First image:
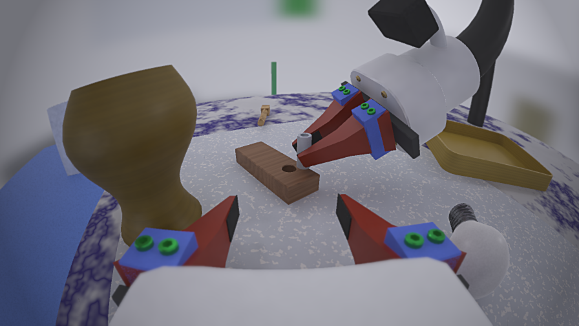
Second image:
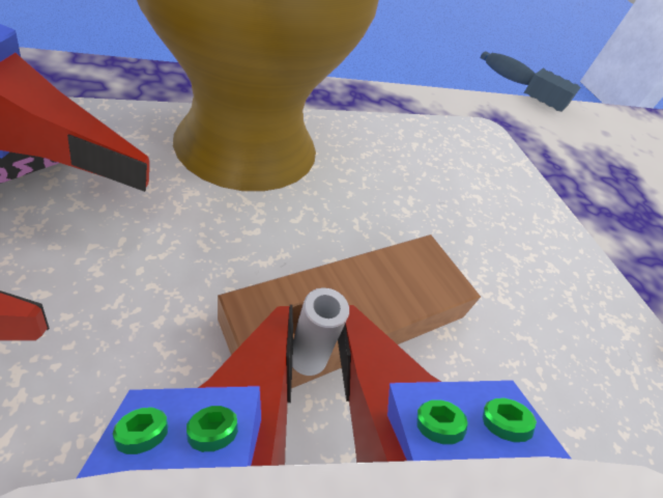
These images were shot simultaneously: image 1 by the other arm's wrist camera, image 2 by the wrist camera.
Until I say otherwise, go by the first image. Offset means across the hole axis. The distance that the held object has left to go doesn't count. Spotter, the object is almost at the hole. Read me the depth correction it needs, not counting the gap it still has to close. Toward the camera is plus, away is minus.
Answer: +3.6 mm
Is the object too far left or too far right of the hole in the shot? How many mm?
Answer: Right, 10.6 mm
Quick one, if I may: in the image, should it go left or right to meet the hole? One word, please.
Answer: left
